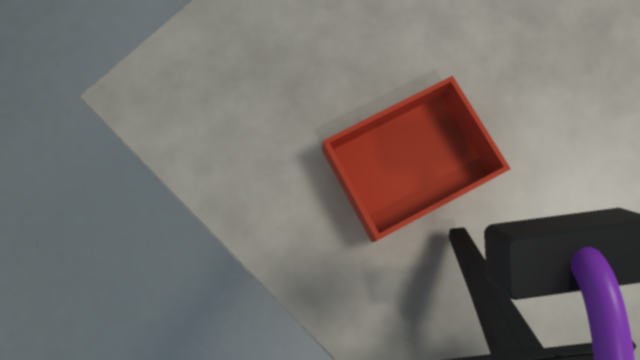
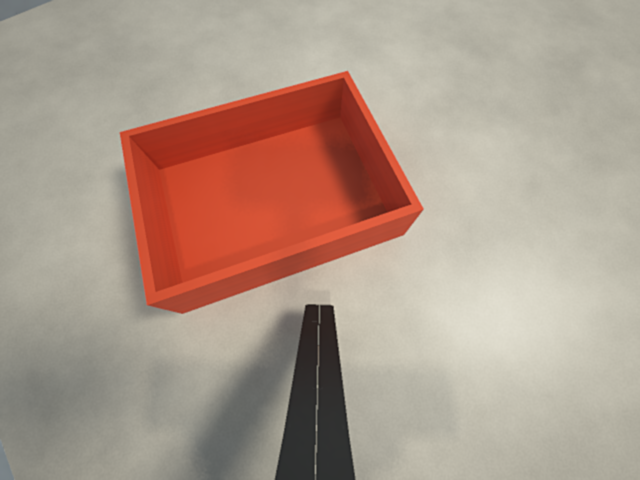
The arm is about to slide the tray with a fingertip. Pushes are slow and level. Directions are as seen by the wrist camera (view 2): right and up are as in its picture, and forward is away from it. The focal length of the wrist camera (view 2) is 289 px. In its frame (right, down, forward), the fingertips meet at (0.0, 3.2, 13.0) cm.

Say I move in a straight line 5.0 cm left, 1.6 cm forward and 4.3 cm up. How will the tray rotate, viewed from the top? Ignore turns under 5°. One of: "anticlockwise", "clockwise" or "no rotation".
clockwise
